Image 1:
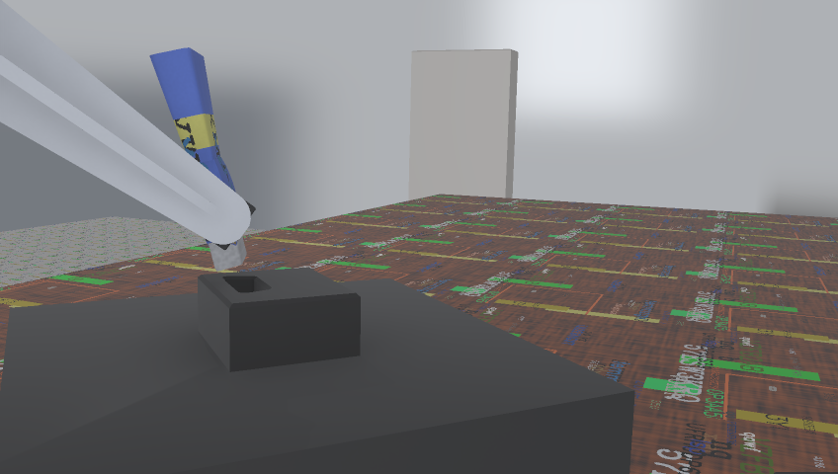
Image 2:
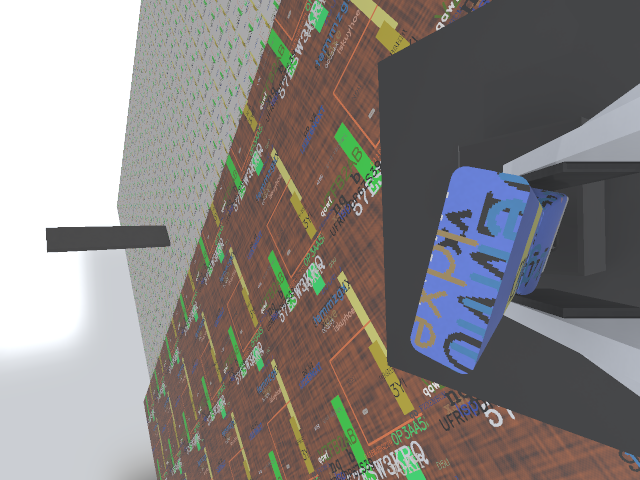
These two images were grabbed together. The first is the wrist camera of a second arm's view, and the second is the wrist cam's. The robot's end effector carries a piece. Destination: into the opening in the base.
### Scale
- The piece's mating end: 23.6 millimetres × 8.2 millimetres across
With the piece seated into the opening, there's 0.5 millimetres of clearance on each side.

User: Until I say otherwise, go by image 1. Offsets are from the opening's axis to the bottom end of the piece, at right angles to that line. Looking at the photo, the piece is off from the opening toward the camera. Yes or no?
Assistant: No

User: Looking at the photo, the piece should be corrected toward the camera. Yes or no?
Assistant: Yes

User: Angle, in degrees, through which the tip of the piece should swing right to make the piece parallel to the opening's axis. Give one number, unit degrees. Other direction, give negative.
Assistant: -13

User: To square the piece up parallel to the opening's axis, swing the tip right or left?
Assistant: Left

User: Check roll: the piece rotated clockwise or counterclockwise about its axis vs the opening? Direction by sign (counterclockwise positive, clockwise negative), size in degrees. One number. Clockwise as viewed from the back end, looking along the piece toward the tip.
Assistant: -19

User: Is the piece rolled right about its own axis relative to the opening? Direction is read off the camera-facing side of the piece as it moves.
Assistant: No

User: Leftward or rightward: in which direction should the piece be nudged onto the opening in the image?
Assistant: Rightward

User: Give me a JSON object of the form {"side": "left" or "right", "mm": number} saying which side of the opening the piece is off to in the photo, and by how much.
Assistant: {"side": "left", "mm": 4.5}
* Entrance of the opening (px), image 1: (247, 283)
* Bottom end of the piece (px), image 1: (232, 262)
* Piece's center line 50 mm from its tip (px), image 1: (192, 108)
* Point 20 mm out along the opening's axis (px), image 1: (246, 220)
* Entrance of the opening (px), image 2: (538, 209)
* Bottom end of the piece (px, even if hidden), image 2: (540, 232)
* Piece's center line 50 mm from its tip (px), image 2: (491, 258)
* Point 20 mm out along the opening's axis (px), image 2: (506, 209)
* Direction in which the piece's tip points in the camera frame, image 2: [0.65, -0.12, 0.75]
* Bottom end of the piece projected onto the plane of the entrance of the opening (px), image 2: (549, 231)
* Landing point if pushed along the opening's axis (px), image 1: (232, 279)
